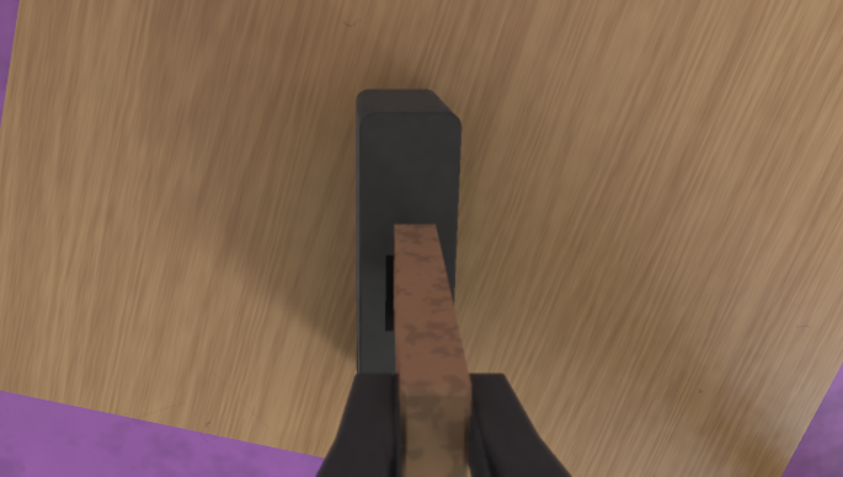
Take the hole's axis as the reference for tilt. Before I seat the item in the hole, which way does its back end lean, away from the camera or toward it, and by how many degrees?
Toward the camera, by 2 degrees.

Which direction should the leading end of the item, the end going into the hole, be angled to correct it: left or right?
left

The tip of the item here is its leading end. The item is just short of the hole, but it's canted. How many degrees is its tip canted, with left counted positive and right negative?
-4°

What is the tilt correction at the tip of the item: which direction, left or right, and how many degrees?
Left, 4°

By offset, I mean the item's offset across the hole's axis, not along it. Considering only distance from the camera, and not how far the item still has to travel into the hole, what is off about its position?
It is too close to the camera

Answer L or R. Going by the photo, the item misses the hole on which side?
R

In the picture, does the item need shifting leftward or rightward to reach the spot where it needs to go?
It needs shifting leftward.

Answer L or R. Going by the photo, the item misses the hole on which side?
R
